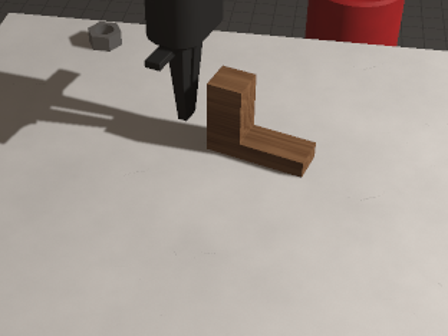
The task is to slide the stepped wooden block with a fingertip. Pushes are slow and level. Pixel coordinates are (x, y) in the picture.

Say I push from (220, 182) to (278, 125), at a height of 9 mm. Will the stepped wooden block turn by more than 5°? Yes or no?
Yes
